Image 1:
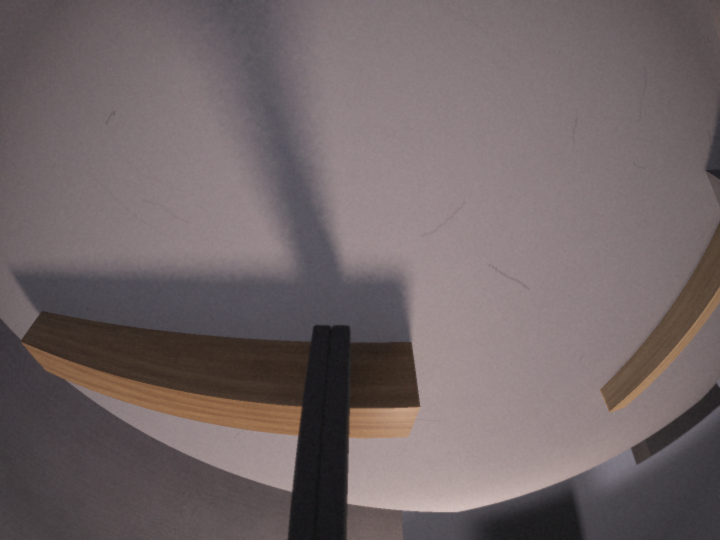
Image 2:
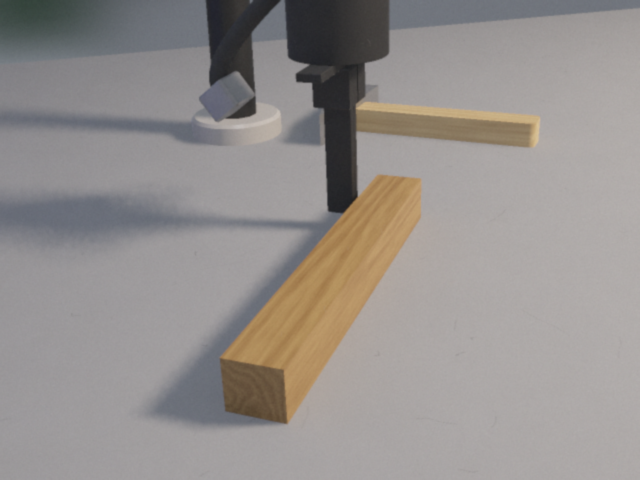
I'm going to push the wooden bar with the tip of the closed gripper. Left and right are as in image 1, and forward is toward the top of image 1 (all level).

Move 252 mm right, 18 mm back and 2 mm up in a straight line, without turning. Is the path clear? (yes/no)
no
